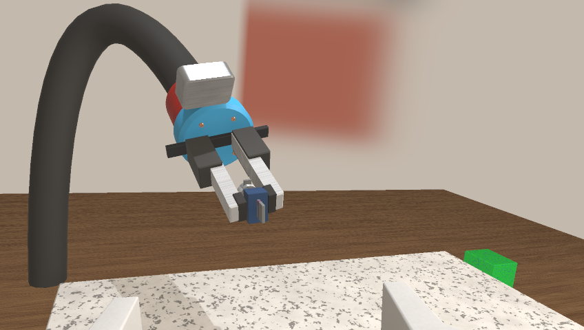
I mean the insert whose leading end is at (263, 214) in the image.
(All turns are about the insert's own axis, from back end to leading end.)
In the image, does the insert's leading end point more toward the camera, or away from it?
toward

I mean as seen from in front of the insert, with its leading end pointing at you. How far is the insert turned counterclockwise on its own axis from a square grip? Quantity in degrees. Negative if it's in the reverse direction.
-7

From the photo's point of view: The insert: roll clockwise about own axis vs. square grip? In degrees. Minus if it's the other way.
+7

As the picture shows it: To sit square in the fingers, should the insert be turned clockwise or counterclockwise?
counterclockwise
